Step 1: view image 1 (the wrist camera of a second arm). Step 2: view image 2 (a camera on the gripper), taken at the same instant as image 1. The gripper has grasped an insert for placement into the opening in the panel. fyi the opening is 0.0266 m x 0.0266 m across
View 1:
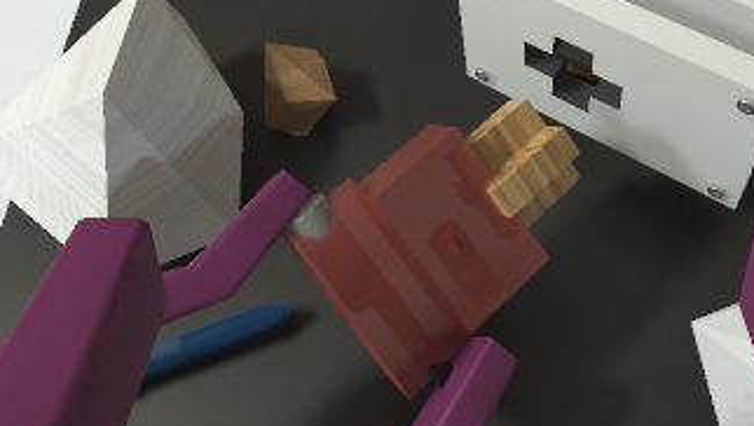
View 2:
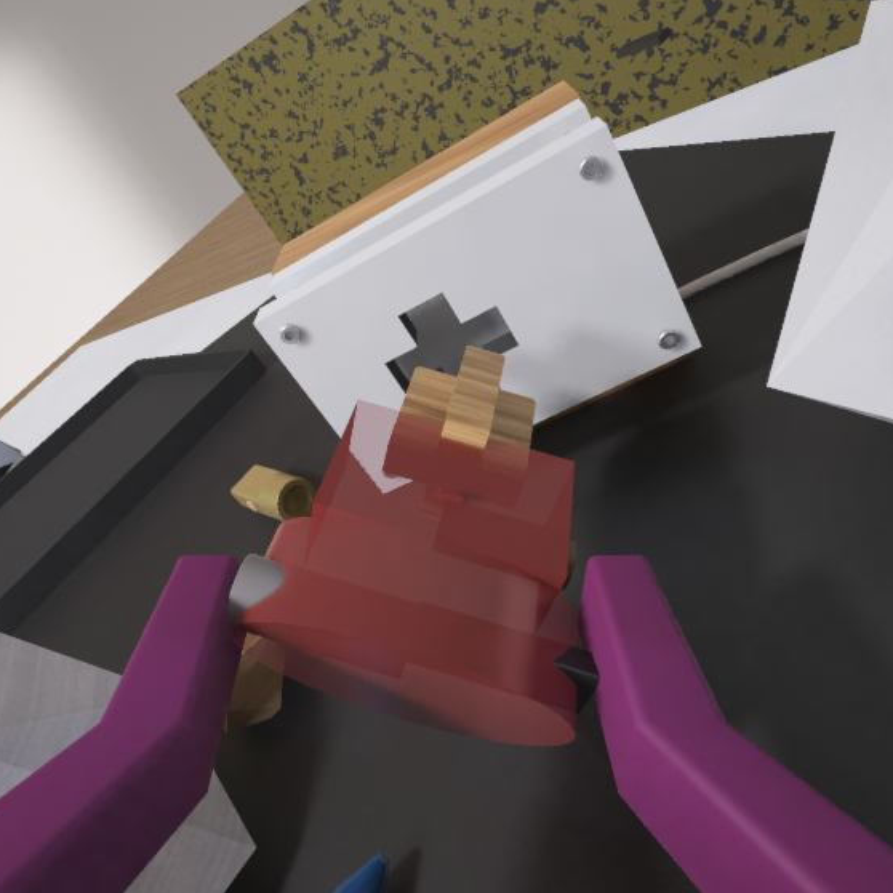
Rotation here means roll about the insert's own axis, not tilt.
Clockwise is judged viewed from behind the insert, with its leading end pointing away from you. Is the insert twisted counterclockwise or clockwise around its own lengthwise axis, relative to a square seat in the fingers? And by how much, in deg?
clockwise, 11°
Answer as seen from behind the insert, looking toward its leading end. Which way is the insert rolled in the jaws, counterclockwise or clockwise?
clockwise
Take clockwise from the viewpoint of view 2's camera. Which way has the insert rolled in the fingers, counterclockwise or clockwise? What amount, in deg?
clockwise, 11°
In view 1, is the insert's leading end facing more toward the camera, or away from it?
away
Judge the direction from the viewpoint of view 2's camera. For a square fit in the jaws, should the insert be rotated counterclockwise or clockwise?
counterclockwise
